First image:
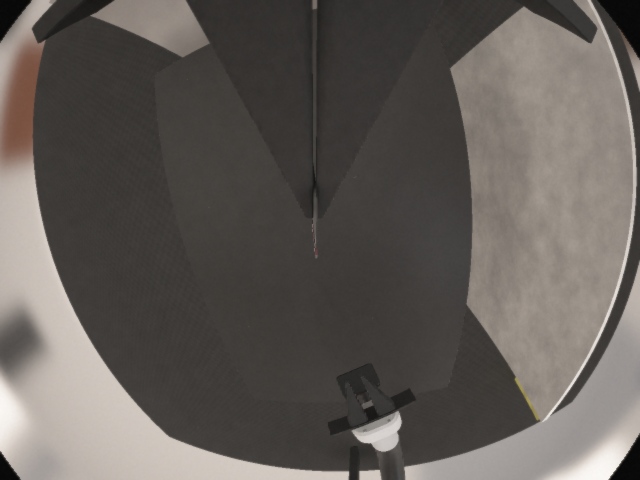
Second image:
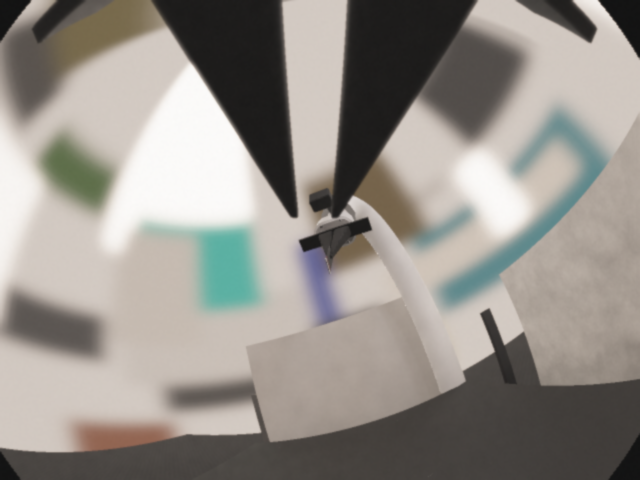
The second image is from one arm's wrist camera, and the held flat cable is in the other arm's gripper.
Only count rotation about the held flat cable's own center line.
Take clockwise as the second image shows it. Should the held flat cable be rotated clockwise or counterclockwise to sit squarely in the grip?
counterclockwise

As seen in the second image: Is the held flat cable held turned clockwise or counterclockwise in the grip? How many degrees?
5.4 deg clockwise
